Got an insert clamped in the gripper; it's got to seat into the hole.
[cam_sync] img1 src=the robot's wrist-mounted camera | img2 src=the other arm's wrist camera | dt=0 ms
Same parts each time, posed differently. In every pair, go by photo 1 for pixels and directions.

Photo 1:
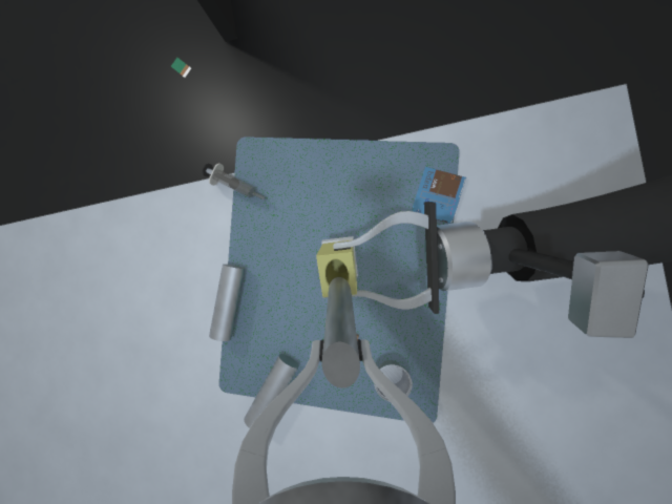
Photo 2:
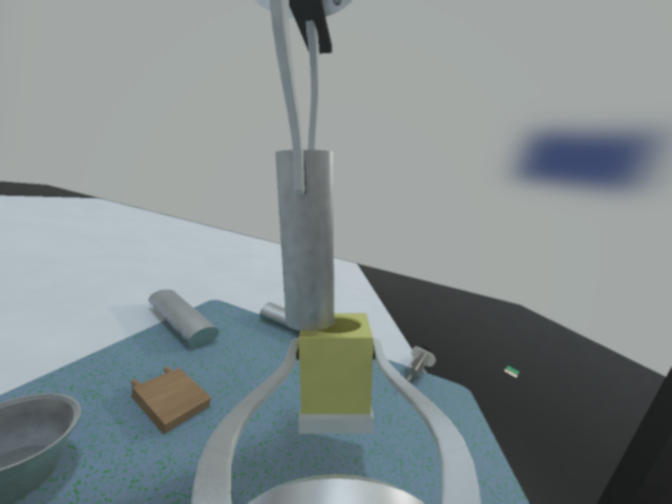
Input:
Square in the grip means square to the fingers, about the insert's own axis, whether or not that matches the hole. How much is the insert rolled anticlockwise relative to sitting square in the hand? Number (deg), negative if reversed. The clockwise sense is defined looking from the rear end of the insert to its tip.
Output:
+4.8

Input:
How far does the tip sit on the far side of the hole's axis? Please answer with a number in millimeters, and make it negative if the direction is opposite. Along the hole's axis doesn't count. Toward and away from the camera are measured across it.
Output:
+16.3

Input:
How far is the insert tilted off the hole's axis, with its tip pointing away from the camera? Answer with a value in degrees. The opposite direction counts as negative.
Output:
+0.6
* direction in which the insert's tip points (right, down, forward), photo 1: [0.01, -0.26, 0.97]

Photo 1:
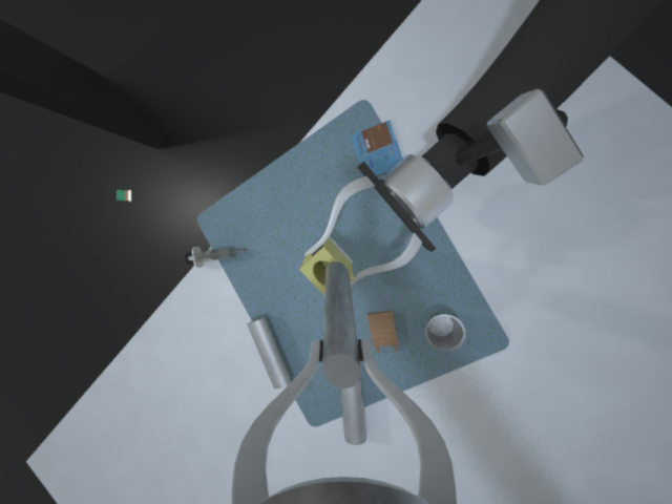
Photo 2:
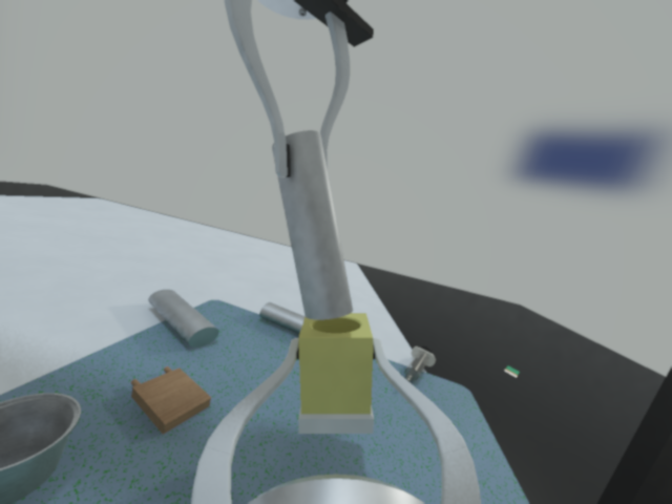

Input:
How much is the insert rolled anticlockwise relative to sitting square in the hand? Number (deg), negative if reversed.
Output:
+13.7

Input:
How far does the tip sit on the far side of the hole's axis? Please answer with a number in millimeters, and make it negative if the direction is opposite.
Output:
-4.5

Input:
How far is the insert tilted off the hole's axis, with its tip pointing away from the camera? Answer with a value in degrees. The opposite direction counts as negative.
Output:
-12.8
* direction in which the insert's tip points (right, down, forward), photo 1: [-0.02, -0.47, 0.88]
